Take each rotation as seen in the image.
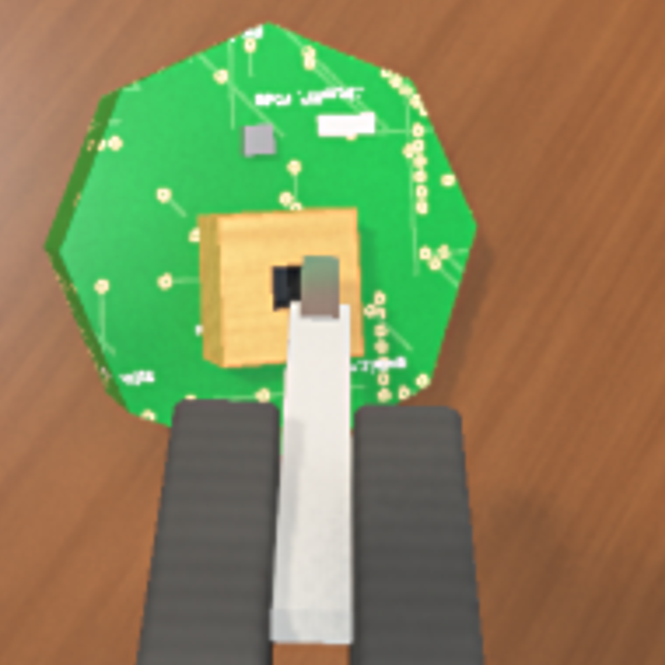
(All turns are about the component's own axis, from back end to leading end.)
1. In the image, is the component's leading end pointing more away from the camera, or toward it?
Away
